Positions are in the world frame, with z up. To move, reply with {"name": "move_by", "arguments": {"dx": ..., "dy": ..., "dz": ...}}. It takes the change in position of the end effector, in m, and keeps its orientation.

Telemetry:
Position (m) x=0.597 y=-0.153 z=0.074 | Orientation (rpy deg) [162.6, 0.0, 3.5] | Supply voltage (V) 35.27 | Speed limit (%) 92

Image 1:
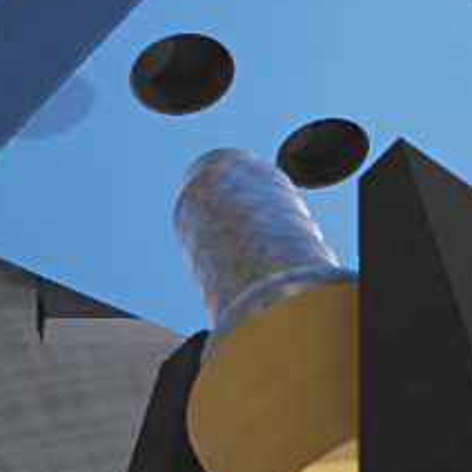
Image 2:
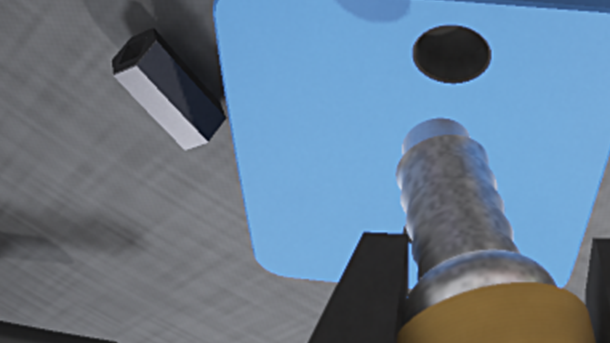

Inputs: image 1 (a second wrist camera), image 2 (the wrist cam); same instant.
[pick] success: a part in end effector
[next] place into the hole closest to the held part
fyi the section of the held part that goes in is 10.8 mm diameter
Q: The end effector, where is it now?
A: x=0.597 y=-0.153 z=0.074
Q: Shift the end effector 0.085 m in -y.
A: {"name": "move_by", "arguments": {"dx": 0.000, "dy": -0.085, "dz": 0.000}}
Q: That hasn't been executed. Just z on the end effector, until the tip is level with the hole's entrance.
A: {"name": "move_by", "arguments": {"dx": 0.000, "dy": 0.000, "dz": -0.016}}
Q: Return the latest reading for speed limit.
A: 92%
